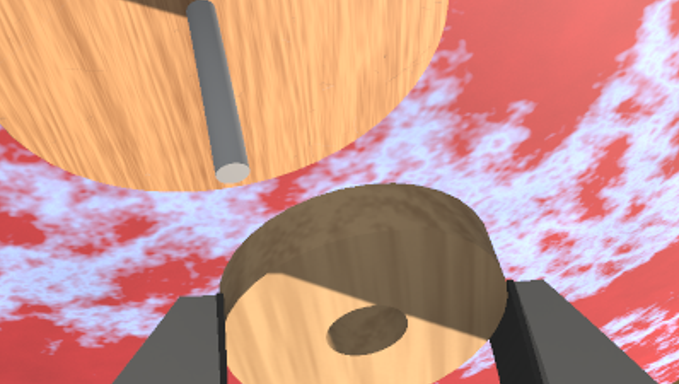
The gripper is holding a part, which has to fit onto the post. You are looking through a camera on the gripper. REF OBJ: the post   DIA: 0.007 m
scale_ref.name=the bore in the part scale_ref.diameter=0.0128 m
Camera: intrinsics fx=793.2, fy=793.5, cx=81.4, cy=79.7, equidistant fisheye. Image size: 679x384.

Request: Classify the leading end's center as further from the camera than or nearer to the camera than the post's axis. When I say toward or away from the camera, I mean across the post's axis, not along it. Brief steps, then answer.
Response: Leading end at x=357, y=284, post at x=232, y=173
Gap along the axis ≈ 35.8 mm
Pushed straight on, it lands at x=312, y=111
Its miss has a component of 41.8 px nearer to the camera
Scale that way ≈ 3.03 px/mm
Offset = 41.8 / 3.03 = 13.8 mm
Final answer: Nearer

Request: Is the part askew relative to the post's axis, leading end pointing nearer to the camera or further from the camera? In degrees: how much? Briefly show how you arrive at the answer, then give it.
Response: Leading end at x=357, y=284
10 mm back along its center line: x=367, y=334
If it were straight, that would be at x=370, y=341
The difference has a component of 5.4 px nearer to the camera
At about 2.3 px/mm, that's 5.4 / 2.3 = 2.3 mm
Its rear end leans asin(2.3 / 10) = 13° that way, so its leading end points further from the camera
Final answer: 13° further

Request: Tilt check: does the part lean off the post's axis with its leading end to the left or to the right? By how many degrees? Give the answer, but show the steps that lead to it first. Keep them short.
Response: Leading end at x=357, y=284
10 mm back along its center line: x=367, y=334
If it were straight, that would be at x=370, y=341
The difference has a component of 2.3 px to the left
At about 6.51 px/mm, that's 2.3 / 6.51 = 0.4 mm
Its rear end leans asin(0.4 / 10) = 2° that way, so its leading end points to the right
Final answer: 2° right

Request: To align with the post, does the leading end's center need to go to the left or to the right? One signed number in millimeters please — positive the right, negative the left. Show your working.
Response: Leading end at x=357, y=284, post at x=232, y=173
Gap along the axis ≈ 35.8 mm
Pushed straight on, it lands at x=312, y=111
Its miss has a component of 91.2 px to the right
Scale that way ≈ 5.19 px/mm
Offset = 91.2 / 5.19 = 17.6 mm
Final answer: -17.6
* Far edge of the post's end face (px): x=235, y=182
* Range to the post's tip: 15.9 cm
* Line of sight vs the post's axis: 56°
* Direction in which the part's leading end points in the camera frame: [0.07, -0.58, 0.81]
